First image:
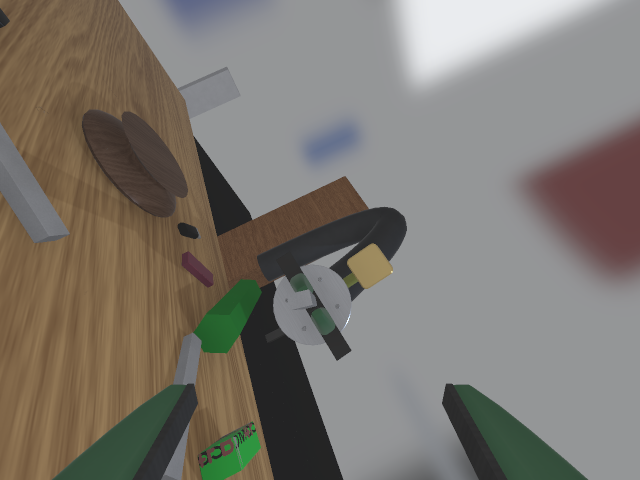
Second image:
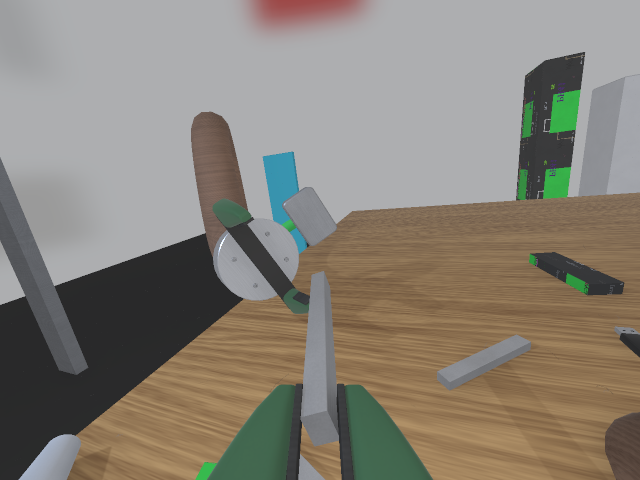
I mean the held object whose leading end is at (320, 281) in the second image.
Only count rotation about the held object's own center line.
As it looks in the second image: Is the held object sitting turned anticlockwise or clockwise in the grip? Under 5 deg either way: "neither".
anticlockwise
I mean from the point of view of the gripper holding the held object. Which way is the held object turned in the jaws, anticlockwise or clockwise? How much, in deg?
anticlockwise, 19.4 deg
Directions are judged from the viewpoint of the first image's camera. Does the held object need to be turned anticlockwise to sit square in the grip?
yes
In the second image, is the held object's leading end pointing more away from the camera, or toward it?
away
